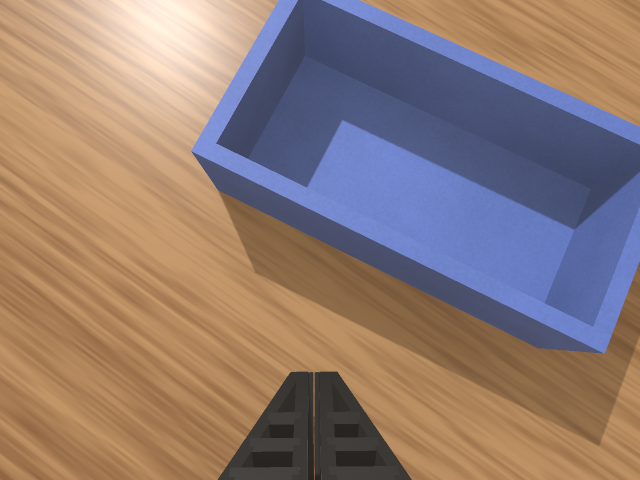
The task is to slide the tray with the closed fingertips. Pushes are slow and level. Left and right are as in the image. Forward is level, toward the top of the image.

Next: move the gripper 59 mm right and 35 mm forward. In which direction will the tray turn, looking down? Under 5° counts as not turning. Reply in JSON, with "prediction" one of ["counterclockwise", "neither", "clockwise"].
{"prediction": "counterclockwise"}

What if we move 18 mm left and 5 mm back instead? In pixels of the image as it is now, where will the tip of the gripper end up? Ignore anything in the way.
(238, 408)

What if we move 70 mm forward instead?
(314, 109)
